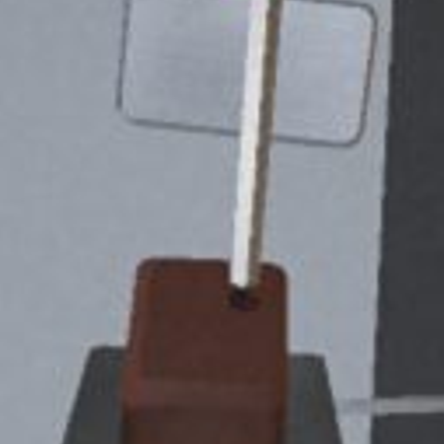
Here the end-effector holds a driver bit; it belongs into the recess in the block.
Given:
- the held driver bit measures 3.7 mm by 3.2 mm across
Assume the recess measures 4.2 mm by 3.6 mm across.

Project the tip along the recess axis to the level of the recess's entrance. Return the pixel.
(243, 300)
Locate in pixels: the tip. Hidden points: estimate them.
(245, 280)
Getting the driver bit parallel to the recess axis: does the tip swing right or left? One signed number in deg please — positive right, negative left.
0.3
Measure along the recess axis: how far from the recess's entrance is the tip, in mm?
3.5 mm
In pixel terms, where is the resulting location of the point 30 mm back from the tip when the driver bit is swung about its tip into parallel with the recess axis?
(260, 63)
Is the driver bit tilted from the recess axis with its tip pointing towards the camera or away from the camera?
Towards
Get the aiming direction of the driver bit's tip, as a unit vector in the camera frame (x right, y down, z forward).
[-0.05, 0.81, 0.58]
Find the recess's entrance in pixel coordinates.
(243, 300)
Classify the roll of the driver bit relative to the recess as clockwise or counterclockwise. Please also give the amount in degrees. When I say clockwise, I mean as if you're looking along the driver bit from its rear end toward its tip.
Can't tell exactly from this view: somewhere between 31.0° clockwise and 7.0° counterclockwise. A closer look or another angle would help.
